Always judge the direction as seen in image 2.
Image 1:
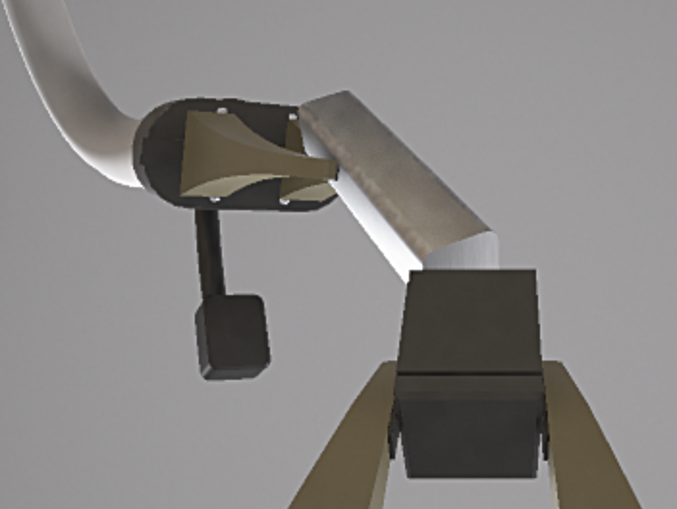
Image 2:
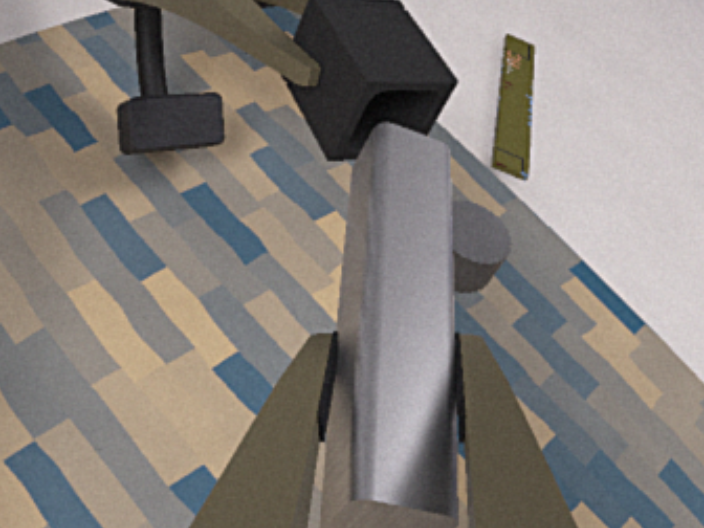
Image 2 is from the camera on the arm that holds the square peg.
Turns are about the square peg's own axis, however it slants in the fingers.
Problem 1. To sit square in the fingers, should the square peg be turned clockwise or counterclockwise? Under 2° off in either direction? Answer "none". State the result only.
Counterclockwise
